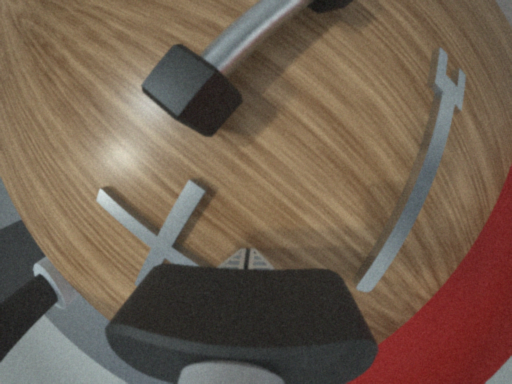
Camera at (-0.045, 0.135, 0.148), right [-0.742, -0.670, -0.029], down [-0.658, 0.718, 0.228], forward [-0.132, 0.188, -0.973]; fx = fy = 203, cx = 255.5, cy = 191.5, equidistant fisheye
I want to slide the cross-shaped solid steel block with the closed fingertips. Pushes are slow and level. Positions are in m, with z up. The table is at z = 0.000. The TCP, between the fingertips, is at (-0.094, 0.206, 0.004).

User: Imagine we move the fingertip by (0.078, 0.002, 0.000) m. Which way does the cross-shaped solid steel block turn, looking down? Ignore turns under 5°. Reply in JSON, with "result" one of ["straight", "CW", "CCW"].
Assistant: {"result": "CCW"}

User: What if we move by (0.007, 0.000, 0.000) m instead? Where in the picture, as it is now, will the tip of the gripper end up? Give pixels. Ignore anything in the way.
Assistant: (242, 249)

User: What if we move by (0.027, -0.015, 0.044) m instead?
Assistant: (225, 249)

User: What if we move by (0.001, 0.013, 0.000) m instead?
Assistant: (237, 262)
